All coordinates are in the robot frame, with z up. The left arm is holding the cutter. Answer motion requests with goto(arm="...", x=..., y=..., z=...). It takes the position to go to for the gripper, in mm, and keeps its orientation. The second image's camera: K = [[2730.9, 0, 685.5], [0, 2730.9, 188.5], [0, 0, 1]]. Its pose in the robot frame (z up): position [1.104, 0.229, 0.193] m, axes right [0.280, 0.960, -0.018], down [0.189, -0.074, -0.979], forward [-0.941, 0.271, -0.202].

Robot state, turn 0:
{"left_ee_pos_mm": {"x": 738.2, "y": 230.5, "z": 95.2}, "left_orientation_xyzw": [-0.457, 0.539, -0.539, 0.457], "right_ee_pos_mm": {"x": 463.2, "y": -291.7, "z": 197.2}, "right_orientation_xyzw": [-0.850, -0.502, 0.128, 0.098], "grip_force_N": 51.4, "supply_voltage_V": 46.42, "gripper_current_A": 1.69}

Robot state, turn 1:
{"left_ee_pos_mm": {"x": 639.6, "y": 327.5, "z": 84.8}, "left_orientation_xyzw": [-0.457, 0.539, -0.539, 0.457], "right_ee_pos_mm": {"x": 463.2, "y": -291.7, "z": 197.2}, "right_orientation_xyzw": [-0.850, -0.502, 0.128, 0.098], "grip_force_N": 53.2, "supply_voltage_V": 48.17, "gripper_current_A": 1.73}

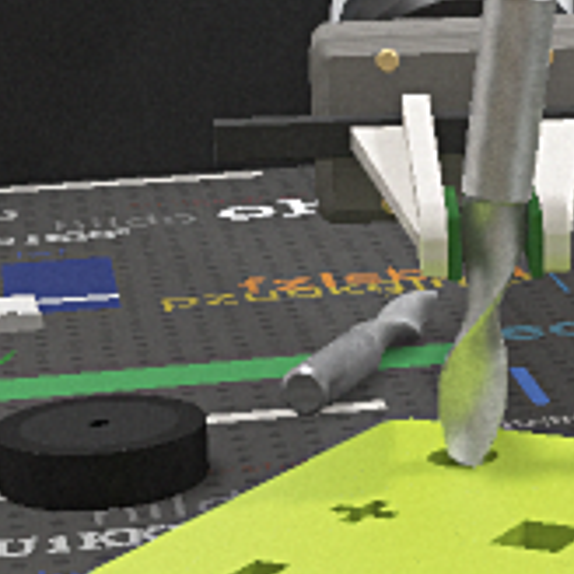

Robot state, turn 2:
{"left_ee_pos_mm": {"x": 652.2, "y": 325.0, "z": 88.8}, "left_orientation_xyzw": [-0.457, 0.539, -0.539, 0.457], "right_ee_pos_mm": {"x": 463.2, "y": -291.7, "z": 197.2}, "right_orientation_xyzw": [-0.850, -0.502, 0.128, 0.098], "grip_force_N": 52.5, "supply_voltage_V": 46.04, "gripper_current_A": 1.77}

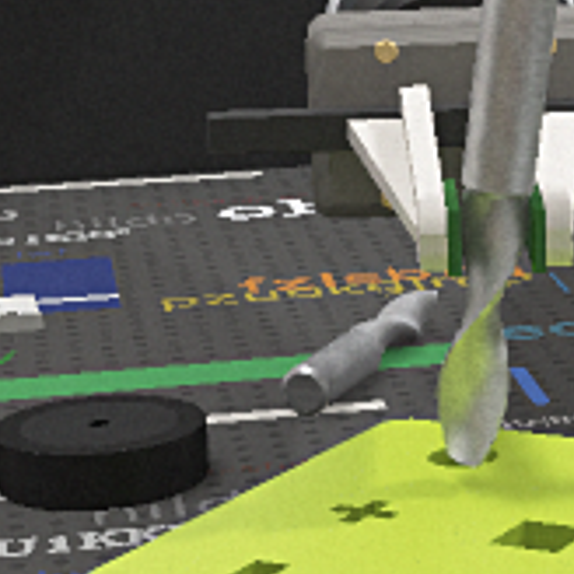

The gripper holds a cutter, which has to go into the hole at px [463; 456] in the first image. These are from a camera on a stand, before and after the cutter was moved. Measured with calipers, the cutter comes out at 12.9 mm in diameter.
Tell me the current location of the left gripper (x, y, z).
{"x": 652.2, "y": 325.0, "z": 88.8}

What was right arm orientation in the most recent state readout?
[-0.850, -0.502, 0.128, 0.098]

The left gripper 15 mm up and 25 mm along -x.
goto(arm="left", x=627.2, y=325.0, z=103.8)
